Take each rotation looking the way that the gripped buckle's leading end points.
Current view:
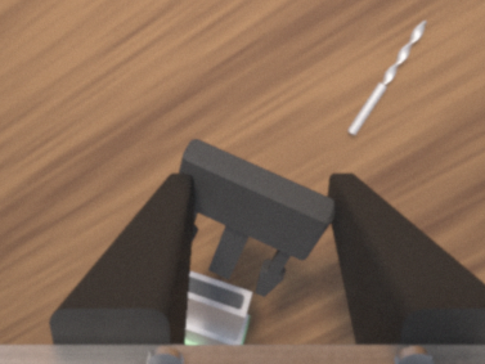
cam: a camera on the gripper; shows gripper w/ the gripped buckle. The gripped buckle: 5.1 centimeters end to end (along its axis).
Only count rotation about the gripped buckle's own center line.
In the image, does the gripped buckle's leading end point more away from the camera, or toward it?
away

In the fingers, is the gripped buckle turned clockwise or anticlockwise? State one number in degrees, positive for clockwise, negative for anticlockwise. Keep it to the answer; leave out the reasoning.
22
